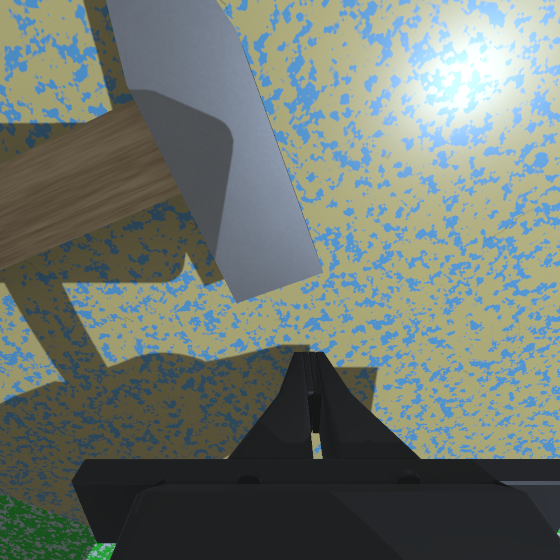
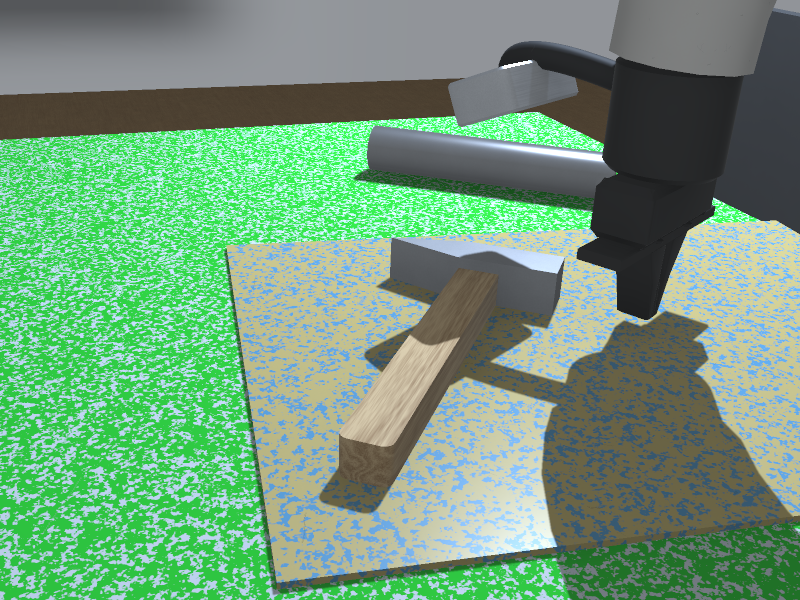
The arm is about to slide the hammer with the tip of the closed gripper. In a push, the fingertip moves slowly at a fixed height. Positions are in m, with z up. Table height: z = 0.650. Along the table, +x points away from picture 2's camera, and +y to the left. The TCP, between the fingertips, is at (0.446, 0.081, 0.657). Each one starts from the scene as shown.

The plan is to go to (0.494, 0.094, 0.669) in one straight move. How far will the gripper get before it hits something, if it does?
All the way

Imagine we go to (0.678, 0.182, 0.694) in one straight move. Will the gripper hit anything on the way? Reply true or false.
false

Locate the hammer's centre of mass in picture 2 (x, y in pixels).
(483, 281)

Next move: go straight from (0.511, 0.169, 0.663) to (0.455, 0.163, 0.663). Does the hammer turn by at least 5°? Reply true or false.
true

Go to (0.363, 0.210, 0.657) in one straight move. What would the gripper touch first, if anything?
The hammer

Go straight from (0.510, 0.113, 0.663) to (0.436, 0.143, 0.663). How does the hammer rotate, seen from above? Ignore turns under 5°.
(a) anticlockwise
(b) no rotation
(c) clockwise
c

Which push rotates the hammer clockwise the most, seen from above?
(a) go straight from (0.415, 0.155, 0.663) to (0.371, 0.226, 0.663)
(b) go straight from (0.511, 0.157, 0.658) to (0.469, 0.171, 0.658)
(a)

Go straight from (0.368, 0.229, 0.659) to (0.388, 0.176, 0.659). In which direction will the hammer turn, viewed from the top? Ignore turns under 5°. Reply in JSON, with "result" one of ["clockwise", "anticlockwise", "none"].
{"result": "anticlockwise"}

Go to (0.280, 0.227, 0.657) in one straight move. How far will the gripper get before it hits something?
About 0.165 m

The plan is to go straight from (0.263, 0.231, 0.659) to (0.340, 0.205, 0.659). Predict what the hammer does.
It slides along with almost no turn.

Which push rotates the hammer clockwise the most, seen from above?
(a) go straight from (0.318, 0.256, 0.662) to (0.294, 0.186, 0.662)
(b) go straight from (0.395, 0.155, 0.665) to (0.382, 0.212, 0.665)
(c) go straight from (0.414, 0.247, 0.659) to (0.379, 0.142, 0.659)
(b)

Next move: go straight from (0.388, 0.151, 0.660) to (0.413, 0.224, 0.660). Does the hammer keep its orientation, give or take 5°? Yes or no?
No

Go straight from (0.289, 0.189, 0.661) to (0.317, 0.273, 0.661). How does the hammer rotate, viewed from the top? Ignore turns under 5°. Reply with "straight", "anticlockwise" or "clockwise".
clockwise
